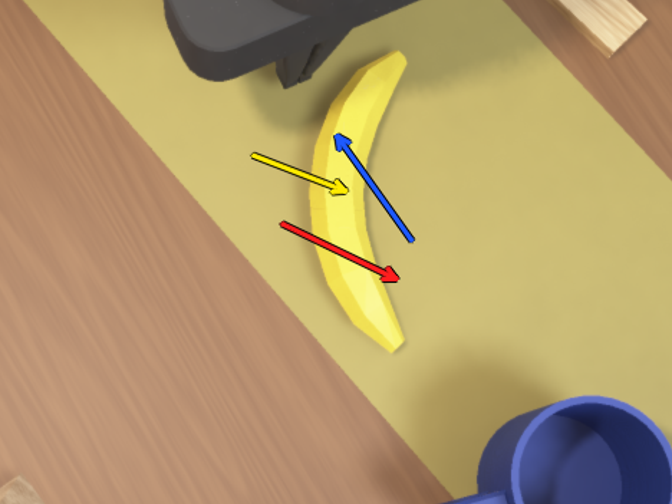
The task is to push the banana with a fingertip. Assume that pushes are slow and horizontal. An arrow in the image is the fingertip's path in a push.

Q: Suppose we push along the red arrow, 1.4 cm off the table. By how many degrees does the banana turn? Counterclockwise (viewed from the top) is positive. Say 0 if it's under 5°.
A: 29
